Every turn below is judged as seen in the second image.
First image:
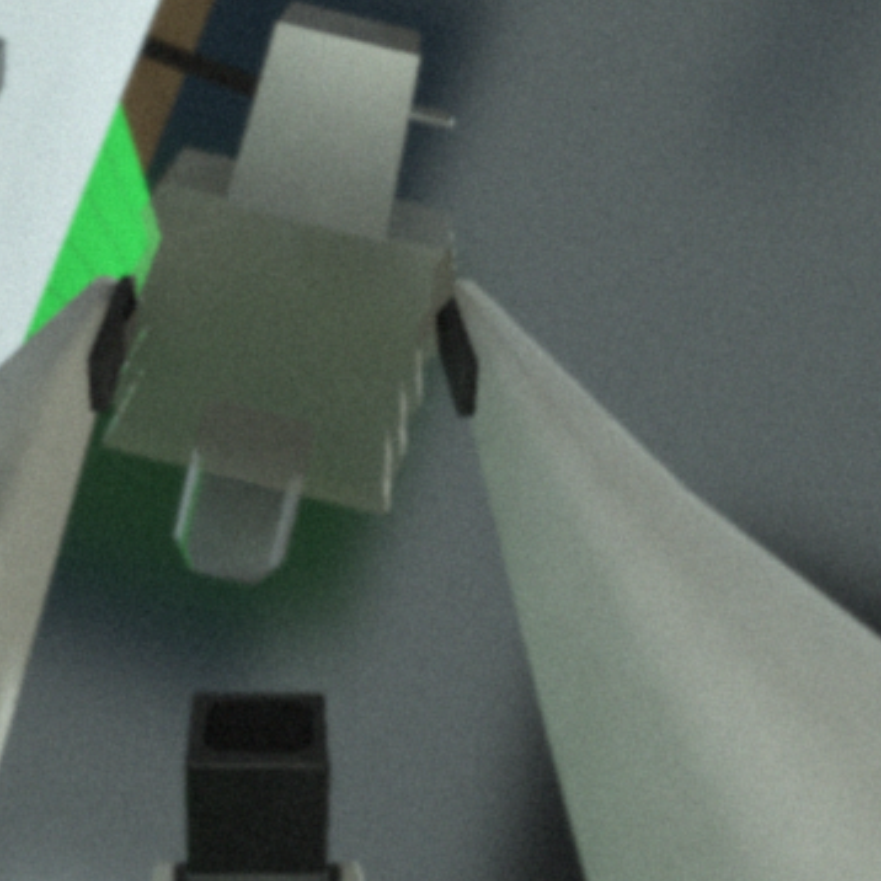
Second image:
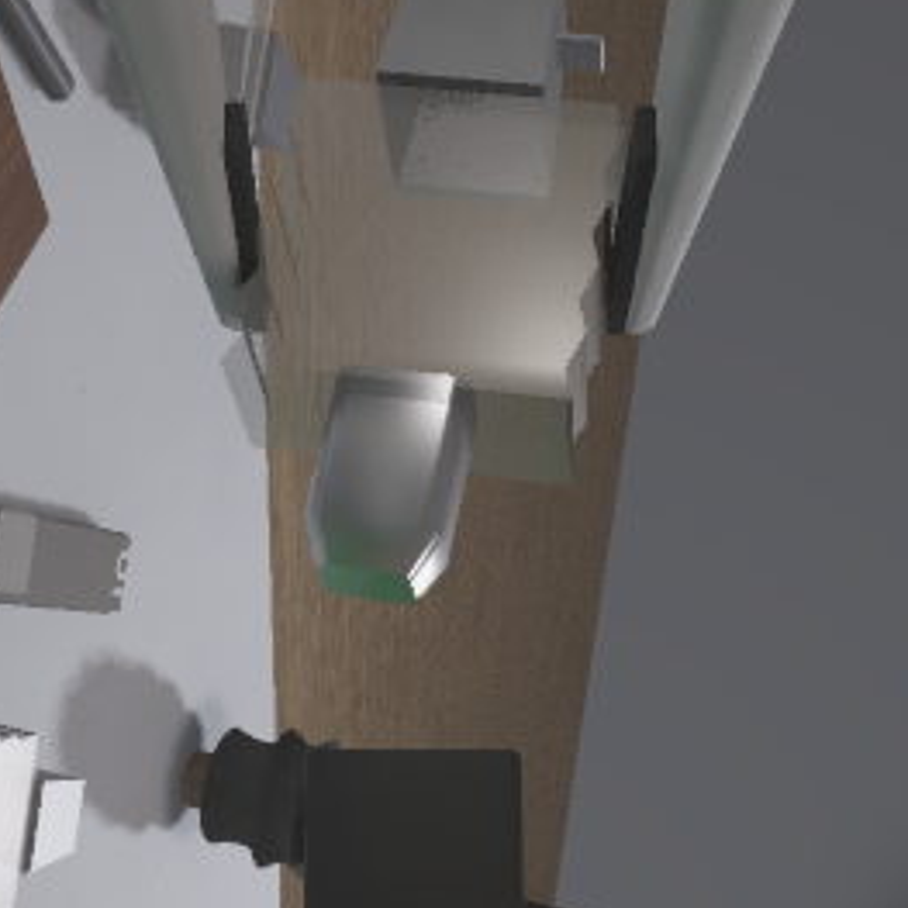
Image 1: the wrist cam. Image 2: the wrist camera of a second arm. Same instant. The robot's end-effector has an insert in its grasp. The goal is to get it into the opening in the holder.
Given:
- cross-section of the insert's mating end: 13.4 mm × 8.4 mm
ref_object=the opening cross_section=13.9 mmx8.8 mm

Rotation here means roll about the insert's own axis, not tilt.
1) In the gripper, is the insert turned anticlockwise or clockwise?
anticlockwise
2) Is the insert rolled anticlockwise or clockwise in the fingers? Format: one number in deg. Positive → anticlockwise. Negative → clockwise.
7
